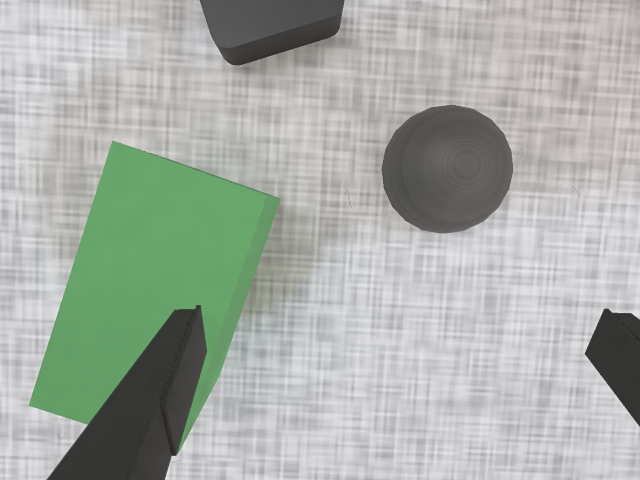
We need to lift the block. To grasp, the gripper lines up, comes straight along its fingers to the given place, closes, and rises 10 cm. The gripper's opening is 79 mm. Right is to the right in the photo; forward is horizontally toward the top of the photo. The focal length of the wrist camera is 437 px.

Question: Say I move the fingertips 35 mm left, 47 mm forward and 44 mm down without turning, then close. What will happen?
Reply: It slips out as the fingers close.
